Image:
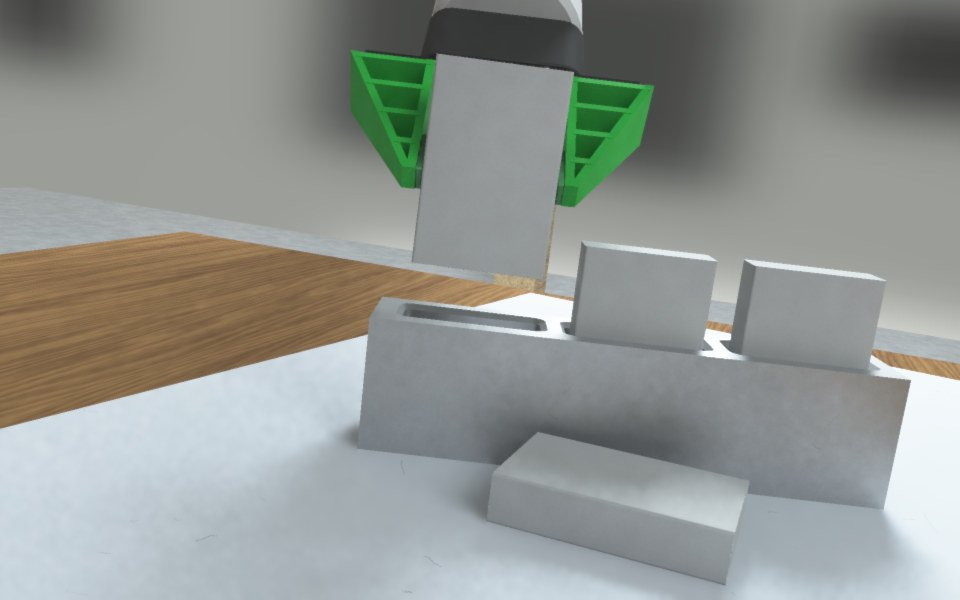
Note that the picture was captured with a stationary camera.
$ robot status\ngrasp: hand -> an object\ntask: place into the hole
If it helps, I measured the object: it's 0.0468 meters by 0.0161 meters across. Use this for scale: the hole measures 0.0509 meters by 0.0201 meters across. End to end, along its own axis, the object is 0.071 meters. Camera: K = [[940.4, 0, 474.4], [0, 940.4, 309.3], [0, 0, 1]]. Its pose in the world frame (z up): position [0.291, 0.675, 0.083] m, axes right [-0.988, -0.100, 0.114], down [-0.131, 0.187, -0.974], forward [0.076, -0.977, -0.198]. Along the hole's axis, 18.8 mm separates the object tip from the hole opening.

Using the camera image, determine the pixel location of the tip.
[477, 267]
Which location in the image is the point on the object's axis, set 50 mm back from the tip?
[496, 127]
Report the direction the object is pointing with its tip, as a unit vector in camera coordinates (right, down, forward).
[-0.13, 0.97, 0.19]
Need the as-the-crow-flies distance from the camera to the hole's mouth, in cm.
34.4 cm
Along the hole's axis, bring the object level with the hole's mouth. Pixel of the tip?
[471, 318]
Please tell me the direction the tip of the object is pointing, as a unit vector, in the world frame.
[0.02, 0.01, -1.00]
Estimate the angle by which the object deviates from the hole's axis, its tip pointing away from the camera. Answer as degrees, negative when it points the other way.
-1
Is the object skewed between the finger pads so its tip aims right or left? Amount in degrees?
left, 1 deg
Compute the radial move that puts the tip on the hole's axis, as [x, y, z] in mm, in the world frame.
[0.1, -3.0, 0.0]
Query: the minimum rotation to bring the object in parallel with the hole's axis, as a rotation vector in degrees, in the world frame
[-1, 1, 0]
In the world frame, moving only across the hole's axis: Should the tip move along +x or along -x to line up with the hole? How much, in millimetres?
+x, 0.1 mm
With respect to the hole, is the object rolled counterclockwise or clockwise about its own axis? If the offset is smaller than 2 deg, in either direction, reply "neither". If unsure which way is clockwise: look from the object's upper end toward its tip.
neither
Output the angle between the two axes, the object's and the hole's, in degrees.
1 deg
